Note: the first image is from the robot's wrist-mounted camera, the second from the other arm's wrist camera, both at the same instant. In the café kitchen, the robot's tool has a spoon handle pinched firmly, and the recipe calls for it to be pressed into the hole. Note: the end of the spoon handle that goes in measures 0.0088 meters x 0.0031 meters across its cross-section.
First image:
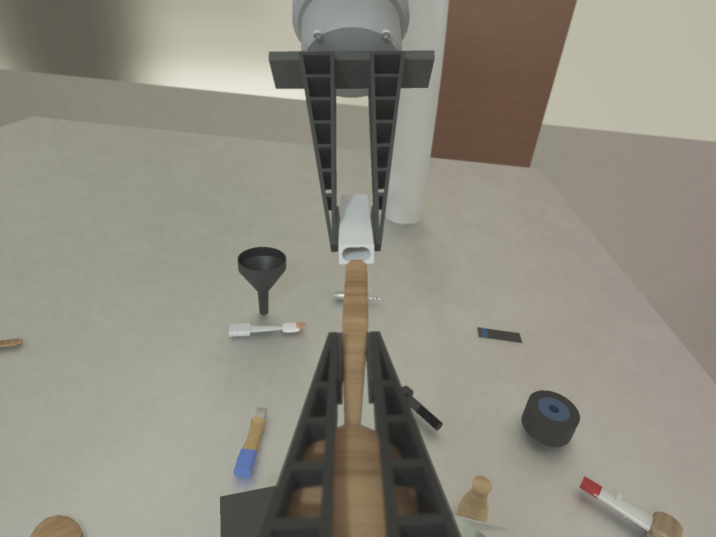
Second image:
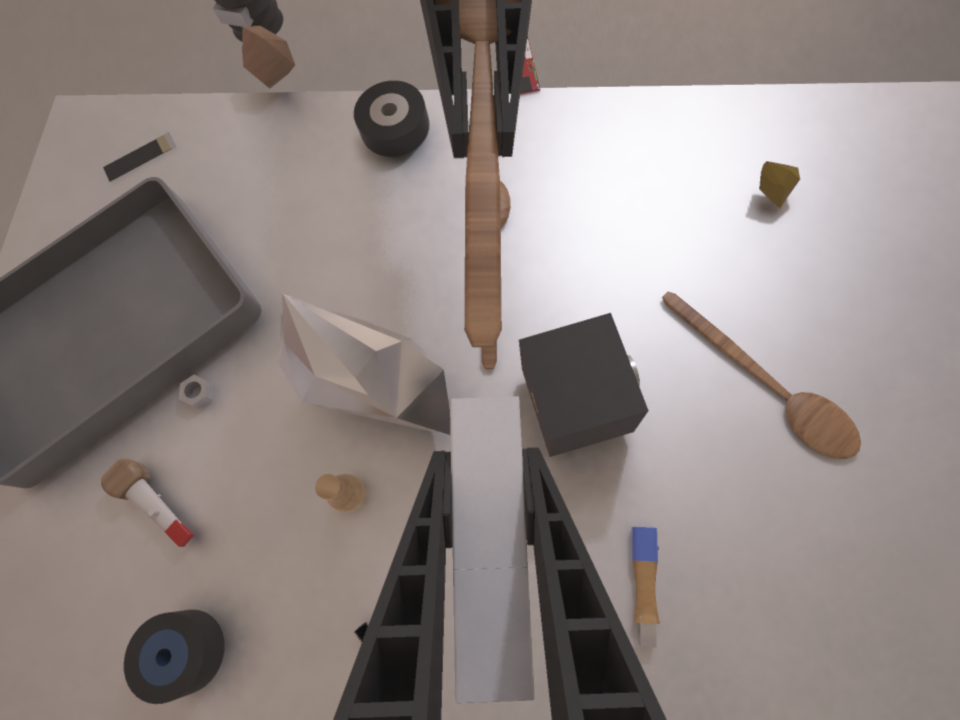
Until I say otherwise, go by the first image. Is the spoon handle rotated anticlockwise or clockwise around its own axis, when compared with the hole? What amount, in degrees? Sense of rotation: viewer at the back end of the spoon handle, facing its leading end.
0°
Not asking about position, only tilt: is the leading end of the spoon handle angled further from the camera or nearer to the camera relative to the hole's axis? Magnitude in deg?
1° further
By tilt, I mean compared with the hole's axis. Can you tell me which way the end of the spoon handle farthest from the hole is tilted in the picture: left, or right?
Left
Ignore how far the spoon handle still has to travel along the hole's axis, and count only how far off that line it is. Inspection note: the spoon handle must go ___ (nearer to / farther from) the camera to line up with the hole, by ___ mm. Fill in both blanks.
Farther from, 3.3 mm
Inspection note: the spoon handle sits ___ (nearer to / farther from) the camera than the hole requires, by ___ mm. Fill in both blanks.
Nearer to, 3.3 mm
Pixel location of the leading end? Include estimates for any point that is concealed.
(356, 261)
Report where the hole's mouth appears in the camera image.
(356, 254)
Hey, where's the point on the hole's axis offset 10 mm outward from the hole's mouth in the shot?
(356, 265)
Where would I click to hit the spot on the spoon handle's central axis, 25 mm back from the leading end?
(355, 293)
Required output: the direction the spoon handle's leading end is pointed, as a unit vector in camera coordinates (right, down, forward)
[0.00, -0.48, 0.88]
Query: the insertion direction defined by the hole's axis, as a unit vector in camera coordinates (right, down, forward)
[-0.03, -0.49, 0.87]
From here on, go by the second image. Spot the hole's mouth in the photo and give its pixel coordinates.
(484, 402)
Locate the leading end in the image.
(483, 346)
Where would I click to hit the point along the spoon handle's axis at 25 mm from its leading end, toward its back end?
(482, 248)
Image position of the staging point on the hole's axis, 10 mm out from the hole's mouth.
(483, 360)
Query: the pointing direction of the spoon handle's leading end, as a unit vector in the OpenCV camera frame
[0.00, 0.96, -0.28]
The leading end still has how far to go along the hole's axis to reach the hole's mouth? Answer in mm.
12.5 mm
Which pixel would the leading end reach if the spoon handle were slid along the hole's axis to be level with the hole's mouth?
(484, 399)
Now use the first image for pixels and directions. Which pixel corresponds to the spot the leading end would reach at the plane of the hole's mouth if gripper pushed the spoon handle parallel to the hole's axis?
(356, 247)
